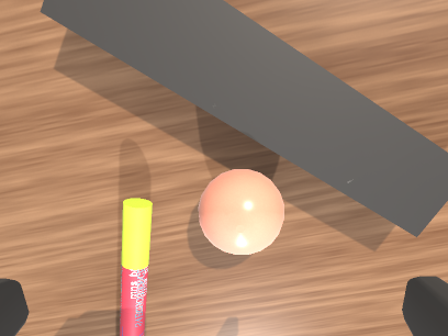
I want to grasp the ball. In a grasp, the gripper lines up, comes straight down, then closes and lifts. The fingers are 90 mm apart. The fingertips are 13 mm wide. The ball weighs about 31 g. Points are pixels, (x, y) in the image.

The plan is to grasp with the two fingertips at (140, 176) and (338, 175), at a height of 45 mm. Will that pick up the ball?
No
